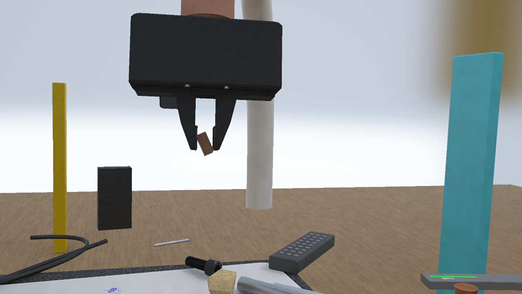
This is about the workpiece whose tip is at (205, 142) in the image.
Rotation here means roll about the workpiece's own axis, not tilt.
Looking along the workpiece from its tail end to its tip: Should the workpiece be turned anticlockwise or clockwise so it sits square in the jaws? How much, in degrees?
25° anticlockwise

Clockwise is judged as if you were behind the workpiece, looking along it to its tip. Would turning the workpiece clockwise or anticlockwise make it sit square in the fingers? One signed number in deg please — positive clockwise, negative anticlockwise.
-25

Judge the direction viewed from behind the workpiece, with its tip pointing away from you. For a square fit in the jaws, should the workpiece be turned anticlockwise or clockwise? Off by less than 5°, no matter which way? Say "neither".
anticlockwise
